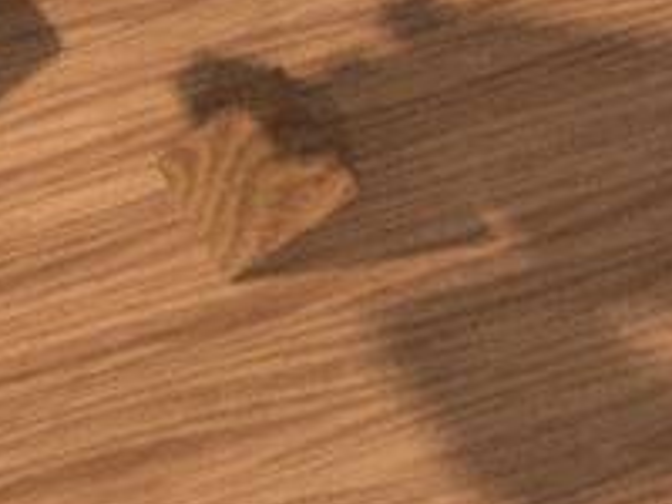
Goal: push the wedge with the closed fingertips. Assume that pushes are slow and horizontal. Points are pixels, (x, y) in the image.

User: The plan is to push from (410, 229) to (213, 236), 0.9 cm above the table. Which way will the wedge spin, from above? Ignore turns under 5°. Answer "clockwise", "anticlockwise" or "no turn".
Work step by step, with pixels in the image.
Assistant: In the image, it goes mostly left.
The center of mass is at (273, 164).
The push's line passes below the center of mass.
Pushing left, below the center of mass, turns it clockwise.
Answer: clockwise
